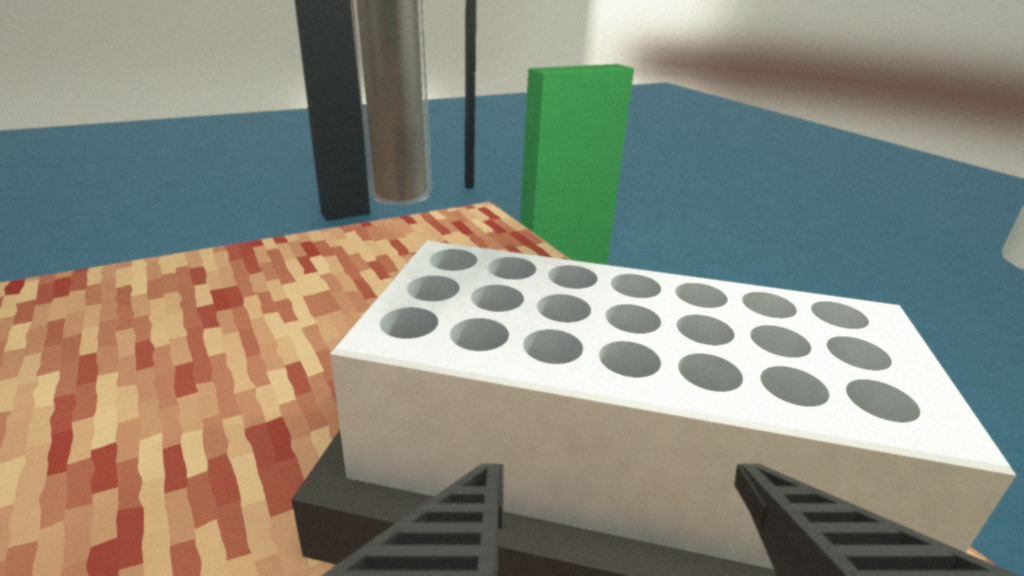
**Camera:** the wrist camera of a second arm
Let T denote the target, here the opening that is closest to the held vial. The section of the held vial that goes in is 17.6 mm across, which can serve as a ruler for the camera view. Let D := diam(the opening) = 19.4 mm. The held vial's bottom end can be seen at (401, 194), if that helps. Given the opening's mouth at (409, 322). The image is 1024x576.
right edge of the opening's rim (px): (438, 320)
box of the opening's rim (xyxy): [379, 307, 438, 338]
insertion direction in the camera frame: [-0.04, 0.87, 0.49]
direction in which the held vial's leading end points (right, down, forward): [-0.02, 0.87, 0.50]
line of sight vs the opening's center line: 57°
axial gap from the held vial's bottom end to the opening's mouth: 45.1 mm
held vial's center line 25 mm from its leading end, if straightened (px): (396, 107)
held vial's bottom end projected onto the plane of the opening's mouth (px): (408, 324)

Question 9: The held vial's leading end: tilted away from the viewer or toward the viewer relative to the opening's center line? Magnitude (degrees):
0°

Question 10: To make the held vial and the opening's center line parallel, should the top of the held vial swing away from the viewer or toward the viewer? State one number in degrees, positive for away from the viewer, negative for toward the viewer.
0

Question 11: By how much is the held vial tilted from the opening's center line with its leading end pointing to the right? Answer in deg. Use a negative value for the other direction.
1

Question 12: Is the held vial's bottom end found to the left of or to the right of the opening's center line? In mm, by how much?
0.4 mm left

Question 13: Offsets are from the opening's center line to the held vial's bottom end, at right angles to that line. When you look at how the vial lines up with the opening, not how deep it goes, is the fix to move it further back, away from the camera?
Yes
